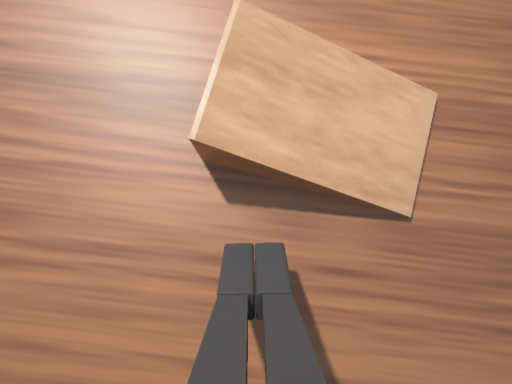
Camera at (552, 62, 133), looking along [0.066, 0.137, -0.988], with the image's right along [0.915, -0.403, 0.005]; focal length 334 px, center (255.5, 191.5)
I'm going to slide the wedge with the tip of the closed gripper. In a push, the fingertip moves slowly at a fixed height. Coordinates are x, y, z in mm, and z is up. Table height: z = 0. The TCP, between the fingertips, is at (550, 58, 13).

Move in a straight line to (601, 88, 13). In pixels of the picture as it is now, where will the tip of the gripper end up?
(345, 125)

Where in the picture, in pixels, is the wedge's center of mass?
(295, 111)

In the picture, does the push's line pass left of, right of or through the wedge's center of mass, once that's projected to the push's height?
Right of it

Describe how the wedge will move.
It slides, and turns counterclockwise by about 30° (seen from above).
